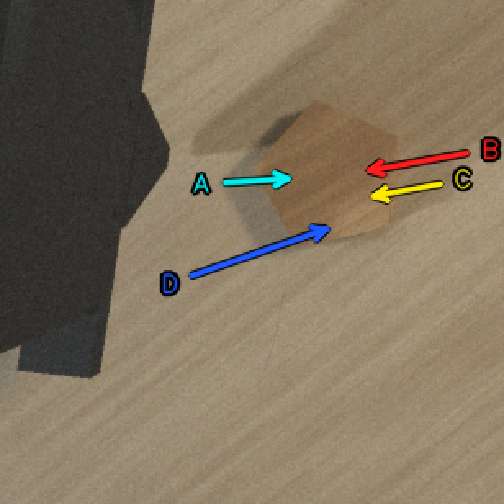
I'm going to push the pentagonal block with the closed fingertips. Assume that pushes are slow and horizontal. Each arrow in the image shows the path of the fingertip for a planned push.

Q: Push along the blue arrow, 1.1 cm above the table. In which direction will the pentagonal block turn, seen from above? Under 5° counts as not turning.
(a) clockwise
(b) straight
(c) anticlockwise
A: c
